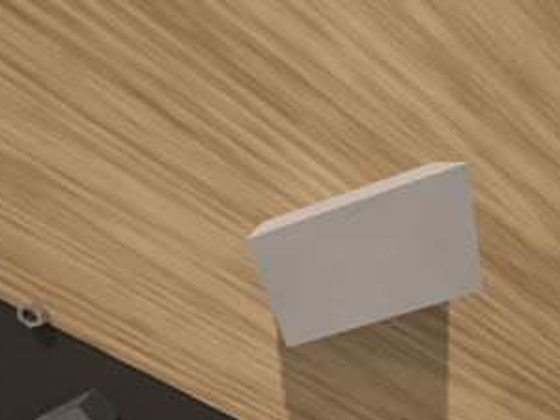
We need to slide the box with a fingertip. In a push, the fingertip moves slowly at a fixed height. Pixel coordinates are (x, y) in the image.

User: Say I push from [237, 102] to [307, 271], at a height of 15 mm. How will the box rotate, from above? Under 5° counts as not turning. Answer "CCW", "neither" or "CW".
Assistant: CCW

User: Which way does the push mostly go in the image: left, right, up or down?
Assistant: down
